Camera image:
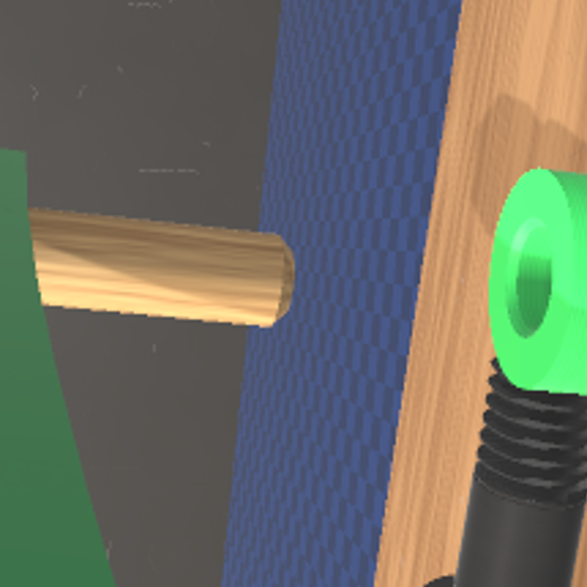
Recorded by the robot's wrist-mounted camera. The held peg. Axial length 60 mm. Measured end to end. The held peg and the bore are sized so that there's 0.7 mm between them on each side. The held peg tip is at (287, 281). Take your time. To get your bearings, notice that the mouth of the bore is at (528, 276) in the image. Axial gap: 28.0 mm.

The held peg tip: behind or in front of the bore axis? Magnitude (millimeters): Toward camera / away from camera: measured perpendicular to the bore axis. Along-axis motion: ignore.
Behind, 5.1 mm
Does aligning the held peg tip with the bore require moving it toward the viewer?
Yes
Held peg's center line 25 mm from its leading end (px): (77, 259)
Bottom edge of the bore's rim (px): (524, 329)
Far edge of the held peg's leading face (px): (281, 280)
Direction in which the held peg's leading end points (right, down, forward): [0.98, 0.12, 0.16]
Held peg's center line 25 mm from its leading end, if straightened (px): (77, 259)
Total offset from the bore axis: 6.2 mm
